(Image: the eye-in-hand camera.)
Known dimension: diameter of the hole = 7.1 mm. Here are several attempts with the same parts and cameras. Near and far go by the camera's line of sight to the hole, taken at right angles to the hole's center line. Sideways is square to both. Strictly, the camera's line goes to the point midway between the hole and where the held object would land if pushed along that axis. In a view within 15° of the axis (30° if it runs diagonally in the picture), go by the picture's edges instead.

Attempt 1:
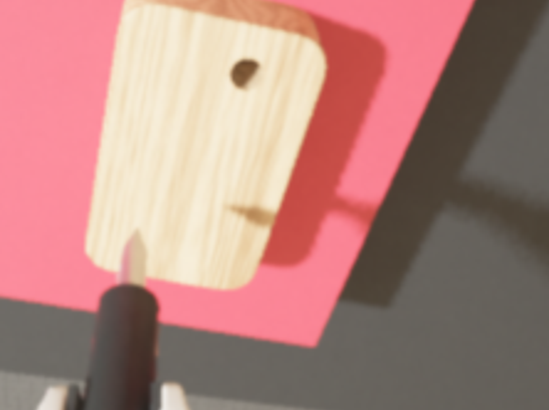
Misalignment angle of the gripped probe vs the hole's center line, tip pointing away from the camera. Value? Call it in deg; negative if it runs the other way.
0
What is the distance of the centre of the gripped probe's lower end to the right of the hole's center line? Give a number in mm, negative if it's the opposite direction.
-22.0
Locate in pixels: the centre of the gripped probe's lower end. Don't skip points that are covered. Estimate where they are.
(137, 228)
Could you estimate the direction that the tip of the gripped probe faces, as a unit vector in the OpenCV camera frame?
[0.01, -0.65, 0.76]

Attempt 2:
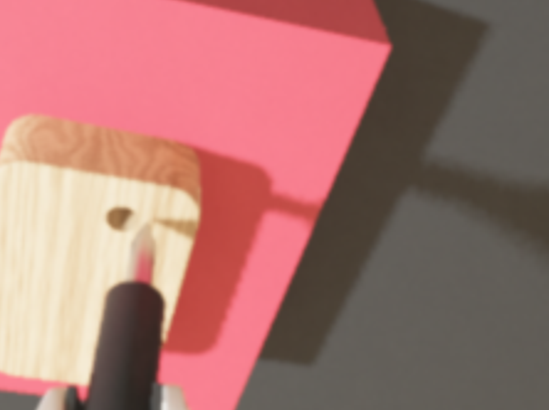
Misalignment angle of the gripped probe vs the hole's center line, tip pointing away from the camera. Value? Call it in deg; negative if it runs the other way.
+2
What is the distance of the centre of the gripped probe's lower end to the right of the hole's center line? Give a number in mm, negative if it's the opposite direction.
+5.2
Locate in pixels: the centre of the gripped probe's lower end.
(147, 222)
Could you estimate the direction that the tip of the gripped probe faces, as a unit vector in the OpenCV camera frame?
[0.05, -0.68, 0.73]

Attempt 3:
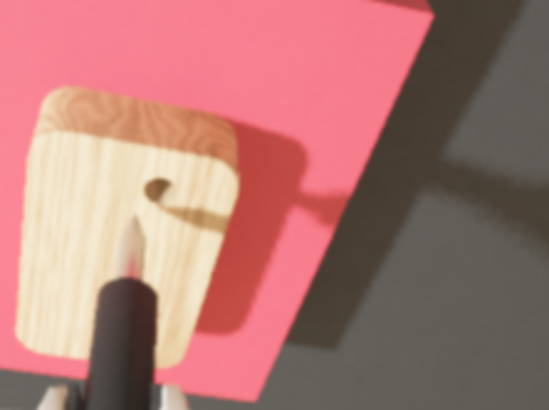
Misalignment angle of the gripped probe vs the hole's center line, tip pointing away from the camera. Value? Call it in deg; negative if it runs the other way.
0
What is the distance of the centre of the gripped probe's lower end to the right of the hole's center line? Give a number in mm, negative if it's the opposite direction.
-4.6
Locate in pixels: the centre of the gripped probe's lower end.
(135, 214)
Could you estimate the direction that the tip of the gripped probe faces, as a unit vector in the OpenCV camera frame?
[0.00, -0.71, 0.70]

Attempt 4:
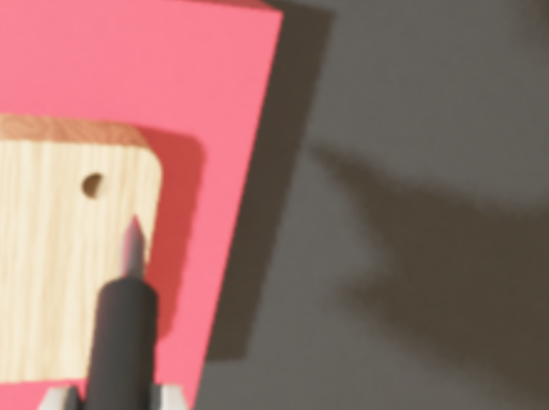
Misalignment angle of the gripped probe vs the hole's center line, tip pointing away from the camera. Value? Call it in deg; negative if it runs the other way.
-4
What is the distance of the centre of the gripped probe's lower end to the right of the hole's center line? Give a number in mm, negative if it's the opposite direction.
+4.9
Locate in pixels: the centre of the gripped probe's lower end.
(135, 214)
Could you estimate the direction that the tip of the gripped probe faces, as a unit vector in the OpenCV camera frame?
[0.00, -0.71, 0.70]

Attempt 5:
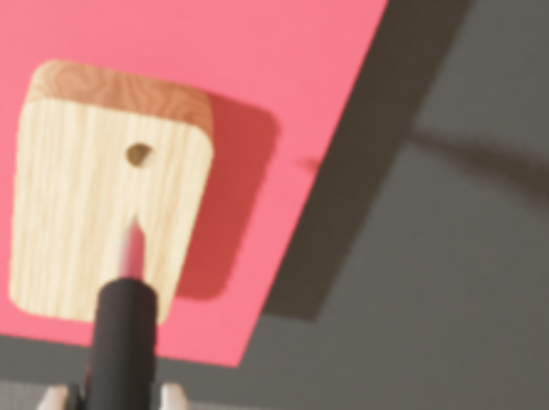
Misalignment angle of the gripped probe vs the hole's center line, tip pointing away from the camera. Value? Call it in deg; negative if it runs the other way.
0
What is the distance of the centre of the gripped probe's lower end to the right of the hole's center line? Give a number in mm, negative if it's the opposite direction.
0.0
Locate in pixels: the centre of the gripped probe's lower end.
(135, 214)
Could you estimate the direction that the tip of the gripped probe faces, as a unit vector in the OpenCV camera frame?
[0.00, -0.71, 0.70]

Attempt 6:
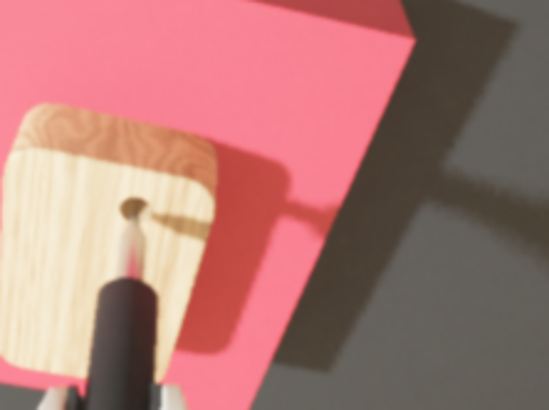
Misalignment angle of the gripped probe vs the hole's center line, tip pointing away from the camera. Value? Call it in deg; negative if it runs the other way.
0
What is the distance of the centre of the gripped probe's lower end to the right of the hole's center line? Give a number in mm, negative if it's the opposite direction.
0.0
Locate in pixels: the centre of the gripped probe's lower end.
(135, 214)
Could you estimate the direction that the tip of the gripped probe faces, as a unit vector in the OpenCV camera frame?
[0.00, -0.71, 0.70]

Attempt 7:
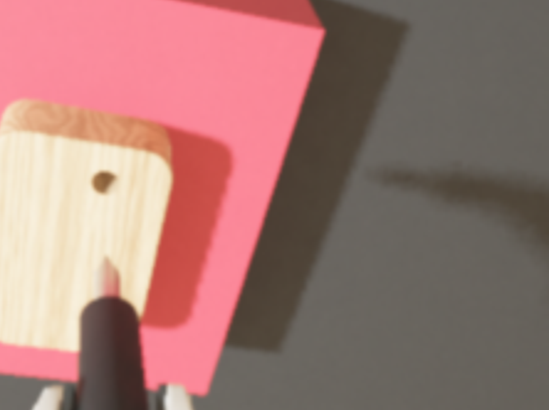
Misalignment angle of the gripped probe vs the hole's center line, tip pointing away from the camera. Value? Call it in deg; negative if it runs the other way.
+7
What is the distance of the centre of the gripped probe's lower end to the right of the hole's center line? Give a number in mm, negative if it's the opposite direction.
+1.3
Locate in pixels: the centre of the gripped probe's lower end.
(106, 256)
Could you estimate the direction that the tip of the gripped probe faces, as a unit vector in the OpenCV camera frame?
[-0.12, -0.54, 0.83]

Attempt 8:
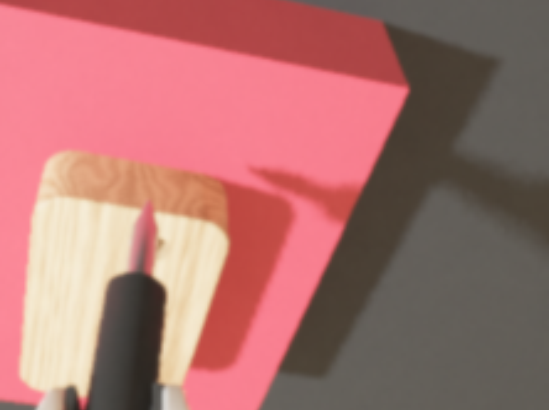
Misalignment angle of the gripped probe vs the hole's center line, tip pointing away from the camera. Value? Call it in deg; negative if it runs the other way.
-4
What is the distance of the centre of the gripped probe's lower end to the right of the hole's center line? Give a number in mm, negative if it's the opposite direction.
-1.8
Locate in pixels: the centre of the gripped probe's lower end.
(149, 201)
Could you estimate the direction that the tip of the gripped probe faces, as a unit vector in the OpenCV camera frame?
[0.06, -0.76, 0.65]
